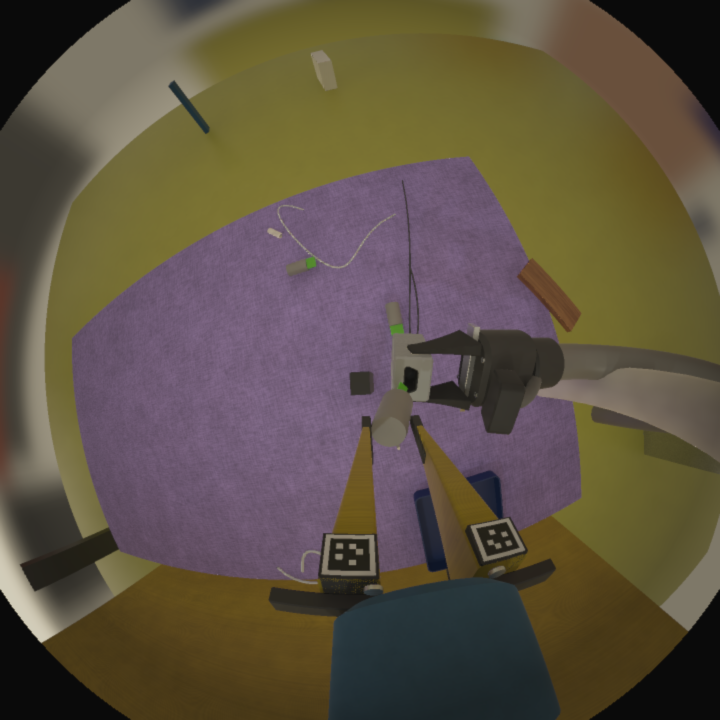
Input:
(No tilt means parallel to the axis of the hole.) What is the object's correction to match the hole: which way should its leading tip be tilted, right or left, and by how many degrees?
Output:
Left, 9 degrees

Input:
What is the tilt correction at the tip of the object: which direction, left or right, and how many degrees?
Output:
Left, 9°

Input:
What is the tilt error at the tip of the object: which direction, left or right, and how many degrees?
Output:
Right, 9°

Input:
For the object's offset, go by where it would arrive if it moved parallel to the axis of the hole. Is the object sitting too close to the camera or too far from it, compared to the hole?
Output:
Too far

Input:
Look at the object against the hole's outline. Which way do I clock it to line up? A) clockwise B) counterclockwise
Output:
B

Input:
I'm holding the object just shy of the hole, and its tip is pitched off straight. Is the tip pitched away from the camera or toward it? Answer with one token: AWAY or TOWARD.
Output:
AWAY

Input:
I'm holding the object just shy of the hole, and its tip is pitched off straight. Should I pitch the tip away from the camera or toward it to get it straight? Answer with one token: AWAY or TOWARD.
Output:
TOWARD

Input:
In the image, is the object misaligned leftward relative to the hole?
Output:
Yes

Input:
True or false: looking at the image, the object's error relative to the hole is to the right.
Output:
False
